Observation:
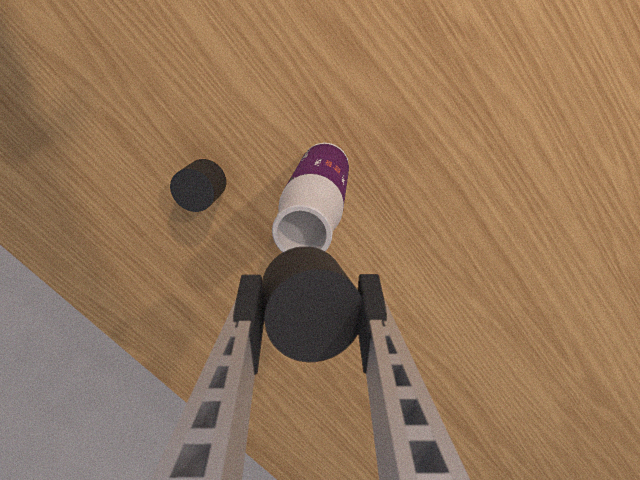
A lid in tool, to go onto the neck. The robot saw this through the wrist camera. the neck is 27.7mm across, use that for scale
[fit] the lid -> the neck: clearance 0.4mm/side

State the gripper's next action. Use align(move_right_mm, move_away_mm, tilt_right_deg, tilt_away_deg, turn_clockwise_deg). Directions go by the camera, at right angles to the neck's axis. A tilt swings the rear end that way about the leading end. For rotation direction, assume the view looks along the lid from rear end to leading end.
align(-6.9, -2.2, -12, 16, 0)
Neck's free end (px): [301, 233]
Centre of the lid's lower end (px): [303, 286]
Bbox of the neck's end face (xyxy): [273, 206, 330, 259]
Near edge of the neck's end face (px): [309, 208]
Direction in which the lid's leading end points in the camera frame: [-0.18, -0.24, 0.95]
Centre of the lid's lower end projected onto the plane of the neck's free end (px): [314, 242]
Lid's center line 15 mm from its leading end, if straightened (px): [297, 310]
